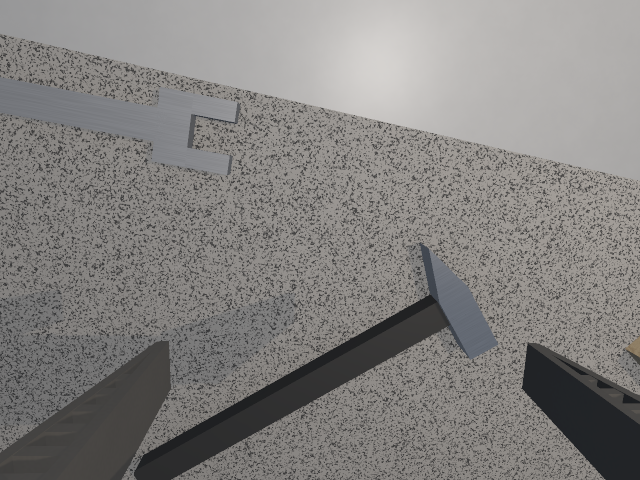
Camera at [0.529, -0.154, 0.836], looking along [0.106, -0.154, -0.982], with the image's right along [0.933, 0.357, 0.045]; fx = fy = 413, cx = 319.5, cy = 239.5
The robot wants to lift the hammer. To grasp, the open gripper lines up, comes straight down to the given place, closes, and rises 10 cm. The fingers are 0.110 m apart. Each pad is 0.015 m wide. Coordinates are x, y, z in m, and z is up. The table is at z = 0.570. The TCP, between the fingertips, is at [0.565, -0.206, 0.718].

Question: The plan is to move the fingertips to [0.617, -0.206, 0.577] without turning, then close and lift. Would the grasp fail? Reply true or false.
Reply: false

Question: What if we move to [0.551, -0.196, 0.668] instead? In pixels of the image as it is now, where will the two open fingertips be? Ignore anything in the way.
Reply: [183, 274] and [443, 278]

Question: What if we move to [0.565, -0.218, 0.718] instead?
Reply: [158, 397] and [509, 397]

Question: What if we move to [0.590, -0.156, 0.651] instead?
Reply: [304, 212] and [542, 217]

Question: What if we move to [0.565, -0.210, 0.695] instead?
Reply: [186, 343] and [487, 344]

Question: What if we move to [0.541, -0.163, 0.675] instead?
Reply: [177, 191] and [460, 197]

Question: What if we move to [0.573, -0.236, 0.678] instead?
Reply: [197, 387] and [460, 387]
